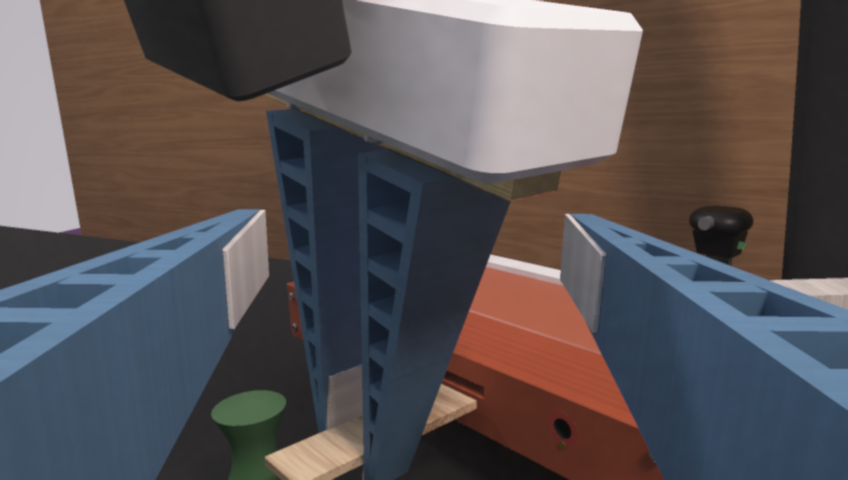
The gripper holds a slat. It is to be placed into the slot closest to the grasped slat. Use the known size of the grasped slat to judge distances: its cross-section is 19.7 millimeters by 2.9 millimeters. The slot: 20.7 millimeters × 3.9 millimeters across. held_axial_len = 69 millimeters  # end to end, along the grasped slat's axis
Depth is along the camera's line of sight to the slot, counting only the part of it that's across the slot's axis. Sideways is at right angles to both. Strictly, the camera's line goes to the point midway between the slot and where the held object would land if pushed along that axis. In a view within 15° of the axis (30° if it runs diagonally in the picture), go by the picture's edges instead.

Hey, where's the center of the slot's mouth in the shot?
[462, 383]
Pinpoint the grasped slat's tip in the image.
[456, 394]
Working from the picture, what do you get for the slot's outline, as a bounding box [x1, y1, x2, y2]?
[442, 369, 483, 398]
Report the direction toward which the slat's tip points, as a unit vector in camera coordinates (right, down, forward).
[0.76, -0.19, 0.62]
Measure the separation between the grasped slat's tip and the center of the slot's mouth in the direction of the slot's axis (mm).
2
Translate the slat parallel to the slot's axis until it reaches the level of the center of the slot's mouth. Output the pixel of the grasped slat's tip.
[461, 392]
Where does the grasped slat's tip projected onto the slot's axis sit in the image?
[457, 385]
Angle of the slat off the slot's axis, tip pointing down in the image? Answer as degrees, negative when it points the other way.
0
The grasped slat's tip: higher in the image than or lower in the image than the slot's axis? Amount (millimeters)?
3 mm lower
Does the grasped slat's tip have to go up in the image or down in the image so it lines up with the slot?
Up
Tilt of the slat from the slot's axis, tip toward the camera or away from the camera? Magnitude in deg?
0°
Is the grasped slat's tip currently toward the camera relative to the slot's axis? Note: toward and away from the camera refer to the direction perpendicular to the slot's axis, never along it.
No
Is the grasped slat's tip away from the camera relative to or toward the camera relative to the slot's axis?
Away
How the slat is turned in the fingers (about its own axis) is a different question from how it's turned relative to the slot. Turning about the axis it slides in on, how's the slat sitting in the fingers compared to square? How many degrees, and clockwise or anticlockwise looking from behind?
13 degrees anticlockwise
